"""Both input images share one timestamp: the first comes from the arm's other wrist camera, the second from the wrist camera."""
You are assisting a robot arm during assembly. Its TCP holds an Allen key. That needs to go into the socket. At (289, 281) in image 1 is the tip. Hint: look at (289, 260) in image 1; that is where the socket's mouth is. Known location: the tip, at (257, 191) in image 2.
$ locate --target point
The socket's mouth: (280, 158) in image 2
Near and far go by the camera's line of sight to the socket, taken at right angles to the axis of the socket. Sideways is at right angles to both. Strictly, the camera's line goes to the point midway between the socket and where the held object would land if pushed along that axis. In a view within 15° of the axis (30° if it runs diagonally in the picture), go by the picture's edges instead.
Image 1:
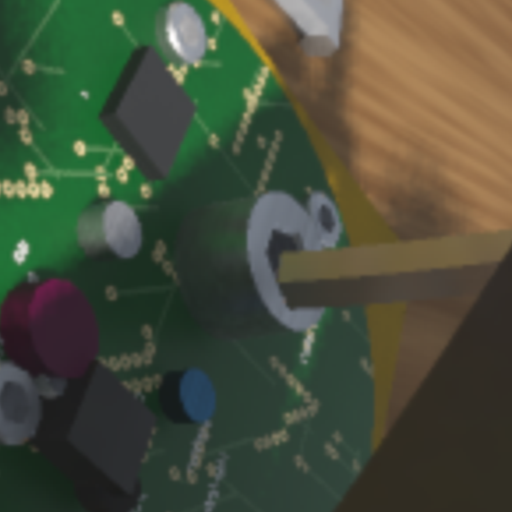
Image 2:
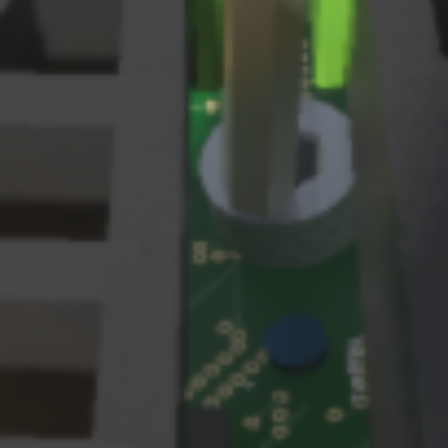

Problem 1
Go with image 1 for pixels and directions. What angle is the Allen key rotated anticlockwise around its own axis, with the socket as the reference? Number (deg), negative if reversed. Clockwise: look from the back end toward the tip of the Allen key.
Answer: 13
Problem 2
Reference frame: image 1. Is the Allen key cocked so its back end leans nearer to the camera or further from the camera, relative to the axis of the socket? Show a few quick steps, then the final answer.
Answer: If it were straight, the Allen key would be seen about 59° from end-on
It's seen about 63° from end-on
Its back end leans 63 - 59 = 4° further from the camera, so its tip points nearer to the camera
Answer: Further
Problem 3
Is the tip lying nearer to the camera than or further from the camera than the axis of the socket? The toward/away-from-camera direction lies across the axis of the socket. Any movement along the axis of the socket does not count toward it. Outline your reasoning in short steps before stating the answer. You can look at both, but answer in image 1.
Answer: Image 1: tip at (289, 281), socket at (289, 260)
Image 2: tip at (257, 191), socket at (280, 158)
Let g be the gap along the axis, d the offset away from image 1's camera, and s the offset downward in image 1
s ≈ 1.8 mm
In image 1 it looks -0.5 mm out along the axis: 0.86 g + 0.52 d = -0.5
In image 2 it looks -2.3 mm across the axis (right is positive): 0.78 d + 0.63 s = -2.3
Solving: g = 2.1 mm, d = -4.4 mm
Answer: Nearer
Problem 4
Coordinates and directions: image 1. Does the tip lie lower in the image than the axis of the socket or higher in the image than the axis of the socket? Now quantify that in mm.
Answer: Lower, 1.8 mm
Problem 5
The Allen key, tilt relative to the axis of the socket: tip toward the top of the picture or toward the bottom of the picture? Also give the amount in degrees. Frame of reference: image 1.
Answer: Up, 6°
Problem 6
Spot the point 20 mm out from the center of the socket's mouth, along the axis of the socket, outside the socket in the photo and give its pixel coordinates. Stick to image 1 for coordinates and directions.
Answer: (486, 219)
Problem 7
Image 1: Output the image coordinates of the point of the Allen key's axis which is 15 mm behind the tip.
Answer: (449, 266)
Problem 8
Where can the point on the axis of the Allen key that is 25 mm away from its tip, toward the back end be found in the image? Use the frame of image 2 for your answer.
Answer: (262, 13)
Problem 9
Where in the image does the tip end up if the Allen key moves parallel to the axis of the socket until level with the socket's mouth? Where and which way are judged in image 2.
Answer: (260, 203)
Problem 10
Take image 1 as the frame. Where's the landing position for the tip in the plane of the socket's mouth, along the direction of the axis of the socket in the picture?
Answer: (268, 284)
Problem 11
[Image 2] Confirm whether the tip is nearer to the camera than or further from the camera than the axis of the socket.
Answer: Nearer
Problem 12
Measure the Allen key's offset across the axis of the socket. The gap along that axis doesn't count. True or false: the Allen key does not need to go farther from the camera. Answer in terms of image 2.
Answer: False
